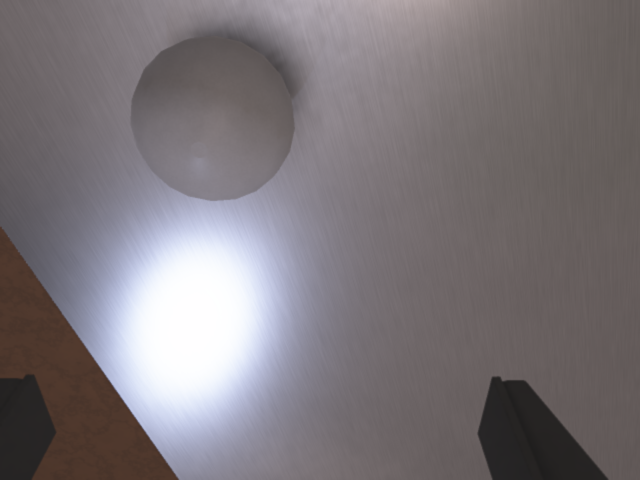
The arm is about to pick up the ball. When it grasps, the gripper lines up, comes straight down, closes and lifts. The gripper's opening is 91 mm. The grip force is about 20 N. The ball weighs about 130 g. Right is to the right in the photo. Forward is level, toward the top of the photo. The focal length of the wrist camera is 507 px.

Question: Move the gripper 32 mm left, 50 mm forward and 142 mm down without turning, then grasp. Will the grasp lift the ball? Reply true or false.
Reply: false

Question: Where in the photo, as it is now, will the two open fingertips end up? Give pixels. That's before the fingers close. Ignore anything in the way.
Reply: (95, 34) and (324, 36)

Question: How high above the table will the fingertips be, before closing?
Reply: 53 mm
